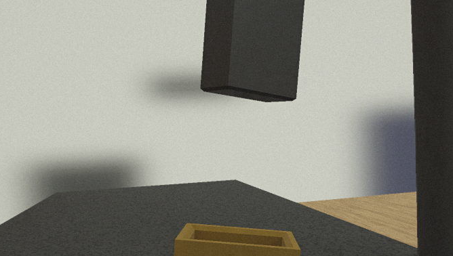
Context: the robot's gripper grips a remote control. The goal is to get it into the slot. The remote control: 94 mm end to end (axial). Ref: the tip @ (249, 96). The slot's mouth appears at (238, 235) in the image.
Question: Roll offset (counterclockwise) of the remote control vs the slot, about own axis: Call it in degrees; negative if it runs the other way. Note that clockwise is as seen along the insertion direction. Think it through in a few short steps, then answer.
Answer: Across its tip, its midline runs from (215, 90) to (278, 101)
Matched to the slot, that would run from (208, 93) to (291, 99)
So it's rolled about 40° counterclockwise
=> 40
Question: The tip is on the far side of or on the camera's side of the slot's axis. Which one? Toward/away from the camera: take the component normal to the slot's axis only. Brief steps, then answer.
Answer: Tip at (249, 96), slot at (238, 235)
Gap along the axis ≈ 52.6 mm
Pushed straight in, it lands at (238, 232)
Its miss has a component of 2.4 px away from the camera
Scale that way ≈ 0.64 px/mm
Offset = 2.4 / 0.64 = 3.8 mm
=> Far side
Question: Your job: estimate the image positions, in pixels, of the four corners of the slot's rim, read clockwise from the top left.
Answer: (195, 225), (282, 233), (288, 245), (187, 237)
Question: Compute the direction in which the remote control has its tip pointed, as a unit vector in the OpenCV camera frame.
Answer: [-0.08, 1.00, 0.06]
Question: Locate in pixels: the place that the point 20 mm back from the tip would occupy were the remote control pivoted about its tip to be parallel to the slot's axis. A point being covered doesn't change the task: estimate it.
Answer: (253, 43)
